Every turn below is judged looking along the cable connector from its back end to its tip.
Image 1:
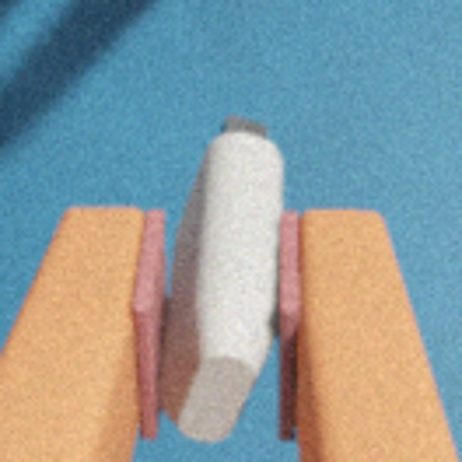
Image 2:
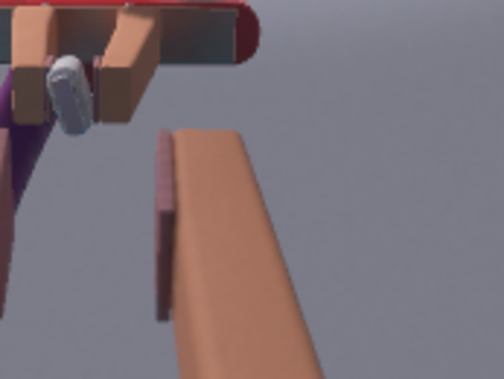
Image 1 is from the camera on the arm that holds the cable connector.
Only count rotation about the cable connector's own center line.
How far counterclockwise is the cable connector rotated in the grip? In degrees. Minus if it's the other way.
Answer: -18.0

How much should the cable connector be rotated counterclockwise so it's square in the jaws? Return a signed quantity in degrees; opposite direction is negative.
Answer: 18.0
